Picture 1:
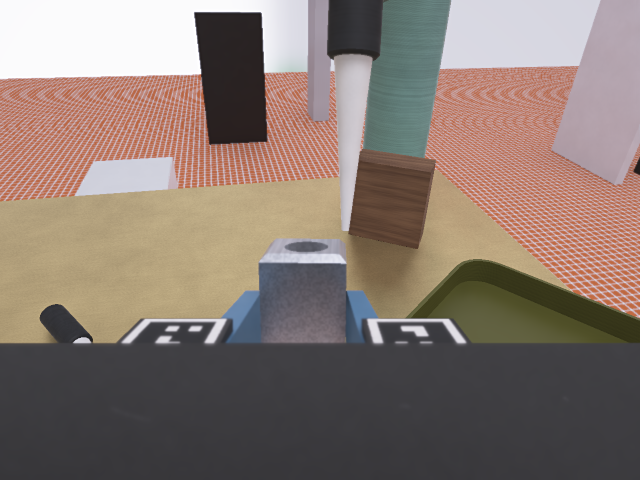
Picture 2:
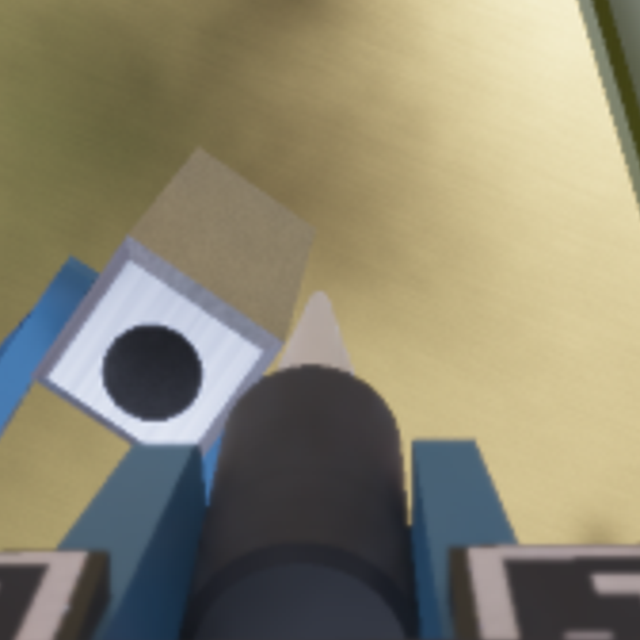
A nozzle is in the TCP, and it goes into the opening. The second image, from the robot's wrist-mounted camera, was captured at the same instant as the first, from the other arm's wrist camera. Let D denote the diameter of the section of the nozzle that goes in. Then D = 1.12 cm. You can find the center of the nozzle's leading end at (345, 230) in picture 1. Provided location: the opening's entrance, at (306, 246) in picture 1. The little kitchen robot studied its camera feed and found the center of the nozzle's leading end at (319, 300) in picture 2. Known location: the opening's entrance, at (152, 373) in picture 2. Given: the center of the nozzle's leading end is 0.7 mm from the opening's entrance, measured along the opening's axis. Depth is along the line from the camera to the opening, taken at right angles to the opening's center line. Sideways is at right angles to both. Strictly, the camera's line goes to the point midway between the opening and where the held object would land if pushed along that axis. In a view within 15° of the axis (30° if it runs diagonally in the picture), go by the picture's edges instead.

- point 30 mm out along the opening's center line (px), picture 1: (305, 134)
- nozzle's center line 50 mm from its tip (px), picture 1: (352, 62)
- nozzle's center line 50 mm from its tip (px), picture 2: (311, 444)
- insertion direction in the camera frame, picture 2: [0.02, -0.21, 0.98]
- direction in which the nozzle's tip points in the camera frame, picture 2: [-0.02, -0.21, 0.98]
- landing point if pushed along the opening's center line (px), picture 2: (319, 299)
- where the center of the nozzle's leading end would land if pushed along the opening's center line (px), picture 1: (345, 232)
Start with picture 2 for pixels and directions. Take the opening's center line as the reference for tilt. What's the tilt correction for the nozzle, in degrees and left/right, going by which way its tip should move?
2.1° right
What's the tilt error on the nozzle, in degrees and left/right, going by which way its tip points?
2.1° left
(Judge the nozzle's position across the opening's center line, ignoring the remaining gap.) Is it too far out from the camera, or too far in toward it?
Too far in toward the camera, 15.6 mm.
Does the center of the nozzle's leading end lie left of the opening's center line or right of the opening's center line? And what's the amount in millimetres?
right, 15.2 mm
